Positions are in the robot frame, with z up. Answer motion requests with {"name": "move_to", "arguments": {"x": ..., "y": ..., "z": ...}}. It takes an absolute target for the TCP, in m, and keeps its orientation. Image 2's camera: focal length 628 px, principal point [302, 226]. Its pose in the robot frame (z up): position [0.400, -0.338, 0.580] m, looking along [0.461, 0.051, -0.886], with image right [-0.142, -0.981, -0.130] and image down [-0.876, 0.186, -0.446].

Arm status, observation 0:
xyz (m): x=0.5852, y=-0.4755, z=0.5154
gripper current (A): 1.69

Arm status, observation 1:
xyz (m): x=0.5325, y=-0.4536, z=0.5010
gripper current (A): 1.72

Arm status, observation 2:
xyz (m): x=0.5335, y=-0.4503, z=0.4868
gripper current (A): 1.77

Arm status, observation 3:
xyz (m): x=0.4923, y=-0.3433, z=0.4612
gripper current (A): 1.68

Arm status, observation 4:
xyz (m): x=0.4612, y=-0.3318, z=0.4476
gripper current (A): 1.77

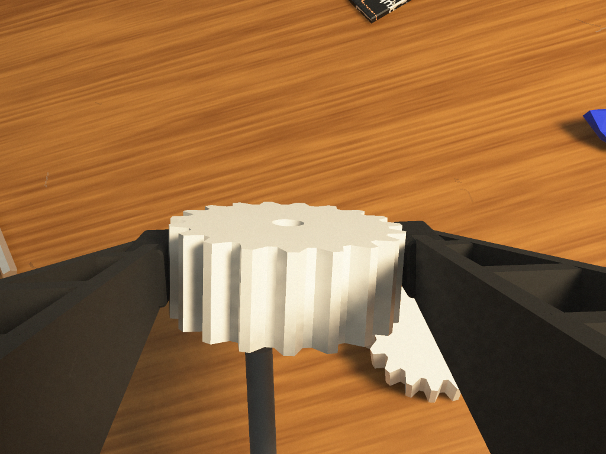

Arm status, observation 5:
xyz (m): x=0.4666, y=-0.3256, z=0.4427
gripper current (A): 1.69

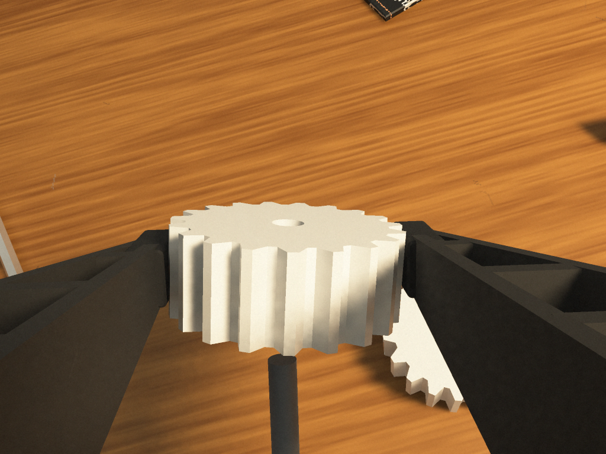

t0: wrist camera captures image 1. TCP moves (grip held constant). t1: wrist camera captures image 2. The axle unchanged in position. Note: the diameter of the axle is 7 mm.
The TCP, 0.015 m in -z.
{"name": "move_to", "arguments": {"x": 0.4666, "y": -0.3256, "z": 0.4277}}
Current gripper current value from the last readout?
1.69 A
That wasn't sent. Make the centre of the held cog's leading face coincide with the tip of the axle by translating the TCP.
{"name": "move_to", "arguments": {"x": 0.4588, "y": -0.3219, "z": 0.4298}}
